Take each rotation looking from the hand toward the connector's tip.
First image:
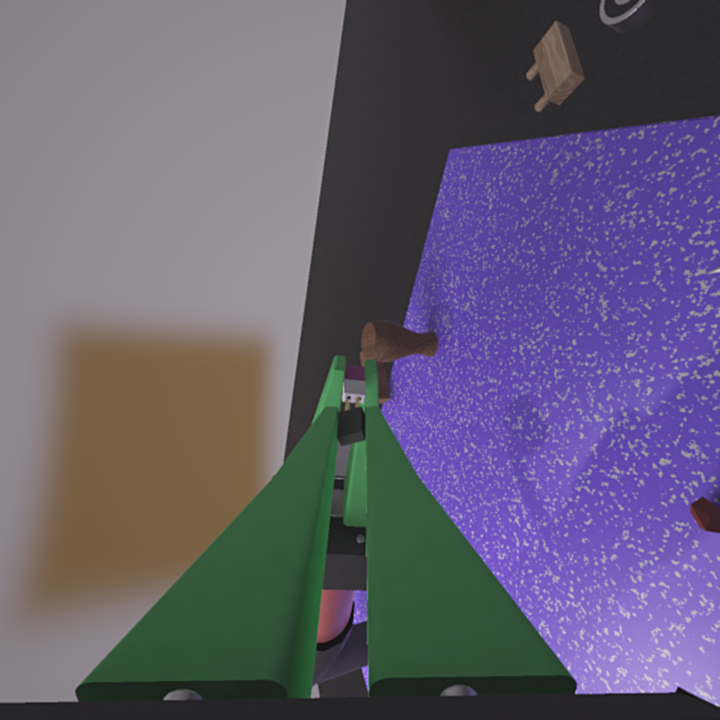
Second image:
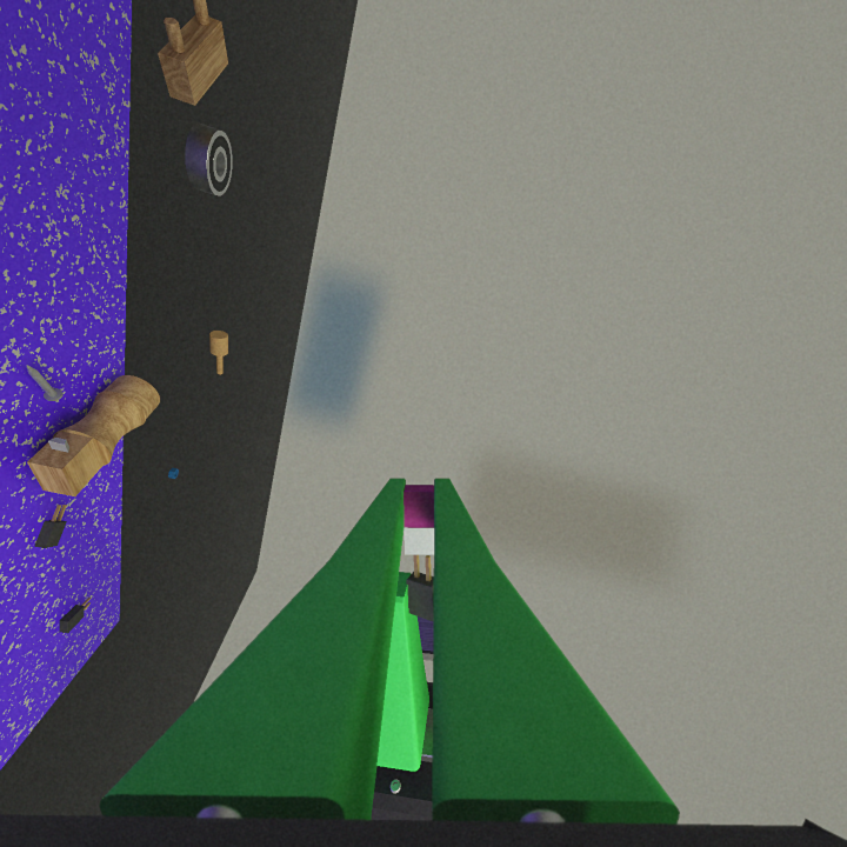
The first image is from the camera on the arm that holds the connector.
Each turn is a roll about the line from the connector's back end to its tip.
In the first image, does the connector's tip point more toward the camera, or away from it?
Away

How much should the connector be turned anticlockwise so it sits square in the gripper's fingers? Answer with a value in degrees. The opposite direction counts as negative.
-17
